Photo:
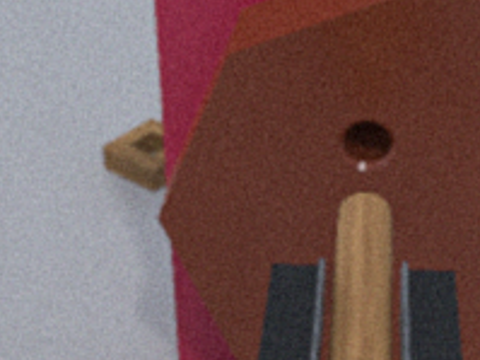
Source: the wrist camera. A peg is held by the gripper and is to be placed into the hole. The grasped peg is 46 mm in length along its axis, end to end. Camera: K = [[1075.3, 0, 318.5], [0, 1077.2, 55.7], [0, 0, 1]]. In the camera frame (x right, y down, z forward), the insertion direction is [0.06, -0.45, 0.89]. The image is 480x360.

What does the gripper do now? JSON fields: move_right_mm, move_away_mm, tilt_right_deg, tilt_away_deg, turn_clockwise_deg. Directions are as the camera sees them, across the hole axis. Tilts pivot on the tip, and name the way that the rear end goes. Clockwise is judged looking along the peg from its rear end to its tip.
{"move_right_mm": 0.0, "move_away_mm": -0.1, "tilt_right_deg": 0, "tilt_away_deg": 0, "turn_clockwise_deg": 0}
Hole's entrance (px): (367, 145)
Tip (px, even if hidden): (365, 213)
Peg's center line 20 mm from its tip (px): (362, 291)
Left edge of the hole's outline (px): (342, 144)
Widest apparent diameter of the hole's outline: 49 px
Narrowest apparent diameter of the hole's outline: 42 px
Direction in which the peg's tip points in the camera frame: [0.06, -0.45, 0.89]
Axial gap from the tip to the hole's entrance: 21.2 mm
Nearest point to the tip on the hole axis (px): (365, 212)
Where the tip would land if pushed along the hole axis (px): (367, 145)
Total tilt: 0 degrees
